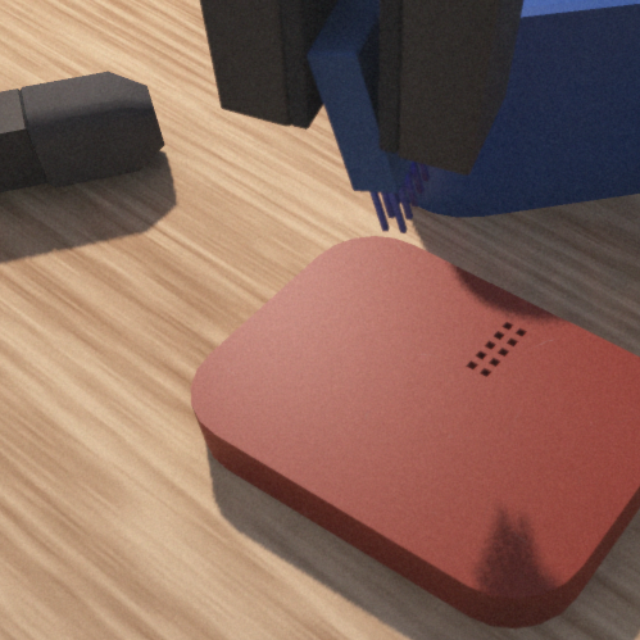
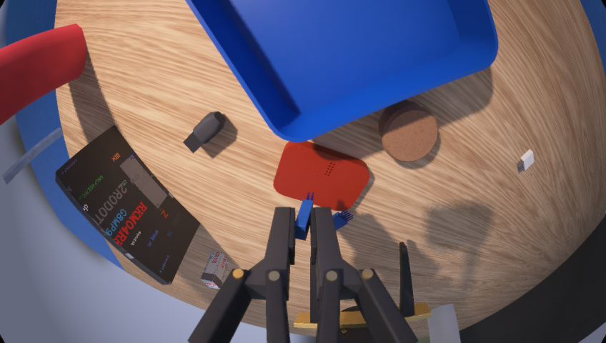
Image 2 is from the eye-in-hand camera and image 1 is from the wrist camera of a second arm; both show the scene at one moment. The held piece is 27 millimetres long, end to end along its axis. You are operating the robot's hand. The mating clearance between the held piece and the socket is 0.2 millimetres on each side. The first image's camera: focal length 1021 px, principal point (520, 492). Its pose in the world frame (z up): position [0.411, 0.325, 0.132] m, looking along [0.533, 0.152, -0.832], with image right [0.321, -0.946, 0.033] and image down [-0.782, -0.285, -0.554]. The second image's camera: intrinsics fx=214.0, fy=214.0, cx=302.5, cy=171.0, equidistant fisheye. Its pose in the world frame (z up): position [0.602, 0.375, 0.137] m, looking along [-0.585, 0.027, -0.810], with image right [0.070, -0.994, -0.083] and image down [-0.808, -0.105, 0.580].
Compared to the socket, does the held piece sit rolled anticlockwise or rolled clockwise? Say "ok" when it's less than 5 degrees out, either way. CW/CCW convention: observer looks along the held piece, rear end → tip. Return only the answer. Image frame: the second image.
anticlockwise
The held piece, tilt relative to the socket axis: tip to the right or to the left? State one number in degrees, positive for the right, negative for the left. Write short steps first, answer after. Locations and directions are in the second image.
Tip at (310, 198)
20 mm back along its center line: (303, 222)
If it were straight, that would be at (308, 222)
The difference has a component of 5.7 px to the left
At about 1.77 px/mm, that's 5.7 / 1.77 = 3.2 mm
Its rear end leans asin(3.2 / 20) = 9° that way, so its tip points to the right
Answer: 9
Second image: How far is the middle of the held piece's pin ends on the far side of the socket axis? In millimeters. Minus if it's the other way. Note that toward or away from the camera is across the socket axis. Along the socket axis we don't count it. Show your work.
The second image: tip at (310, 198), socket at (329, 169)
The first image: tip at (406, 204), socket at (497, 348)
Let g be the gap along the axis, d the offset away from the second image's camera, and s the offset to the right in the second image
s ≈ -12.4 mm
In the second image it looks 17.8 mm out along the axis: 0.57 g + 0.82 d + 0.06 s = 17.8
In the first image it looks 19.1 mm out along the axis: 0.66 g - 0.73 d - 0.16 s = 19.1
Solving: g = 28.8 mm, d = 2.6 mm
Answer: 2.6
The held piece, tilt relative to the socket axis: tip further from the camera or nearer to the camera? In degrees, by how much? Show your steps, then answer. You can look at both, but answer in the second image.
Tip at (310, 198)
20 mm back along its center line: (303, 222)
If it were straight, that would be at (308, 222)
The difference has a component of 1.1 px further from the camera
At about 1.15 px/mm, that's 1.1 / 1.15 = 1.0 mm
Its rear end leans asin(1.0 / 20) = 3° that way, so its tip points nearer to the camera
Answer: 3 degrees nearer
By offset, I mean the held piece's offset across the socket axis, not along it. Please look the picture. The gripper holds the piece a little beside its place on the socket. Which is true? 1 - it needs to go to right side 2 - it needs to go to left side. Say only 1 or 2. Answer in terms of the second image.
1
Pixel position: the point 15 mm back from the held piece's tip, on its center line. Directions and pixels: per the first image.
(379, 109)
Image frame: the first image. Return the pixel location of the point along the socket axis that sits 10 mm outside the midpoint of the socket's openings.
(497, 304)
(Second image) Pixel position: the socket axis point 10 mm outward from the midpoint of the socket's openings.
(330, 177)
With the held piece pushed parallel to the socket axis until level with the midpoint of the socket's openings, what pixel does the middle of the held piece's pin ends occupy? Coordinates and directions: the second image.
(313, 172)
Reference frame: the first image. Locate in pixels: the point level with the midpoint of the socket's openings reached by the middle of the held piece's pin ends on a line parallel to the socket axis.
(417, 346)
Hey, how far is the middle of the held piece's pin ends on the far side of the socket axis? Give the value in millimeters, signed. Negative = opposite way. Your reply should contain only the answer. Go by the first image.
0.9
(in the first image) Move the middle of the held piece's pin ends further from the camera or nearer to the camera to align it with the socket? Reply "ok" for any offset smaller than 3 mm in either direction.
ok
